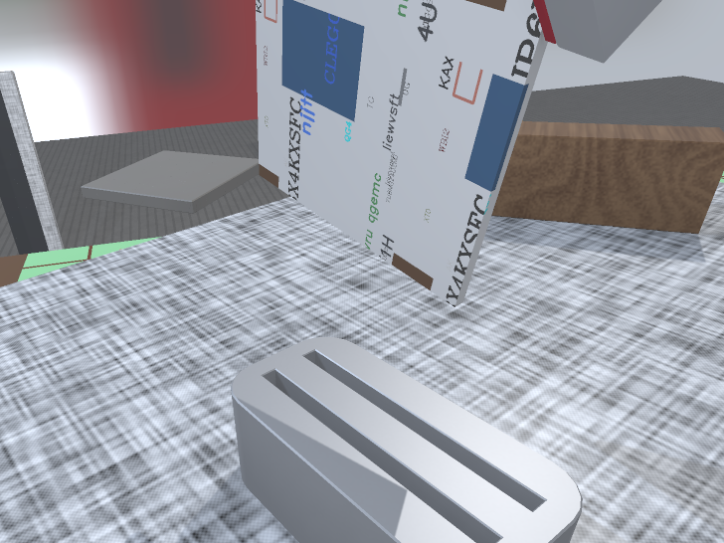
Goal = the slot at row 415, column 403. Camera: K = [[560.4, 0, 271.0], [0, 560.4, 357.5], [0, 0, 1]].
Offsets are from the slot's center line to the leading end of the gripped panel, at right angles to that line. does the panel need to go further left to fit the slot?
no

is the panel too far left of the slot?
yes

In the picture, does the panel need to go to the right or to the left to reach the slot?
It needs to go to the right.

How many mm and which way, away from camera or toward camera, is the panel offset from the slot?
24 mm away from the camera.

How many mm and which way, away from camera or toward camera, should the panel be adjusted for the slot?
24 mm toward the camera.

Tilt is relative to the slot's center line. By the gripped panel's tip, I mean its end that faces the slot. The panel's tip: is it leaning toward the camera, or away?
away

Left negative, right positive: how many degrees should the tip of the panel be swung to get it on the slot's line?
5°

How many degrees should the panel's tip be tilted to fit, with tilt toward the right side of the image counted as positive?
5°
